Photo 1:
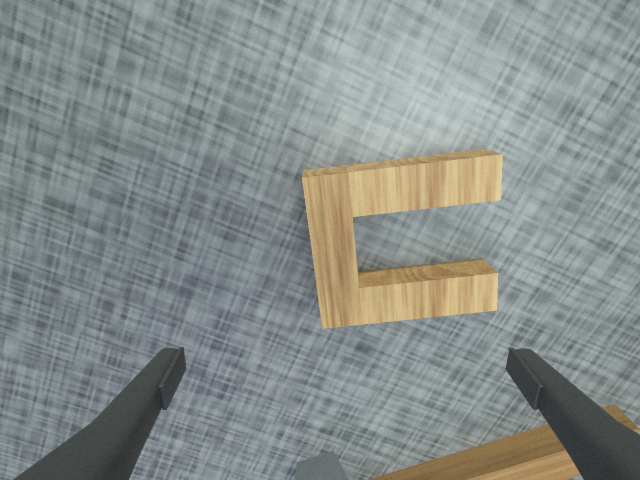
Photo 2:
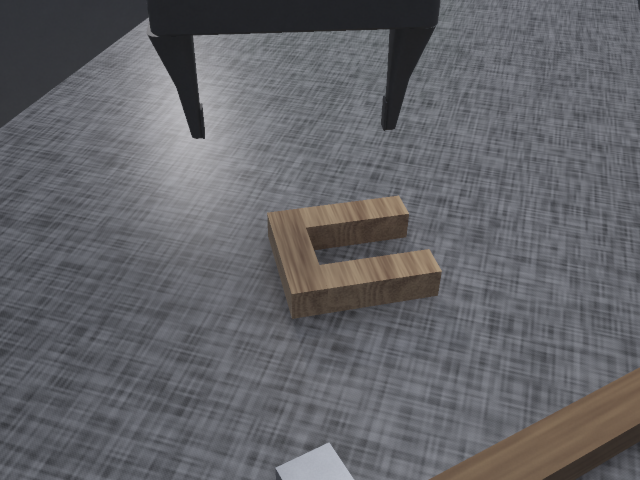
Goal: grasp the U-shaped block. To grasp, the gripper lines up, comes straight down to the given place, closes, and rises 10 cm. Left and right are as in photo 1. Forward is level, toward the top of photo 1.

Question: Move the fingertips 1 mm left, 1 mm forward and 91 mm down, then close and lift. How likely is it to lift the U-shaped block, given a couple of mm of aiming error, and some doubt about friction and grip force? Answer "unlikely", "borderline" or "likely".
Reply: borderline

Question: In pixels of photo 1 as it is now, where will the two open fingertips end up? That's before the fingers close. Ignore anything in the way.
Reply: [234, 252] and [430, 253]

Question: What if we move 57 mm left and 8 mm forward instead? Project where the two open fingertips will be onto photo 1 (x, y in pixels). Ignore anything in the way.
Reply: [5, 336] and [335, 337]

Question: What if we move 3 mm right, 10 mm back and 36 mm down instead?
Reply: [222, 326] and [473, 326]

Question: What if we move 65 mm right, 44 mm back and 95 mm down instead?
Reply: [354, 320] and [533, 320]

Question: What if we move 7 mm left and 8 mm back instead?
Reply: [167, 377] and [483, 377]
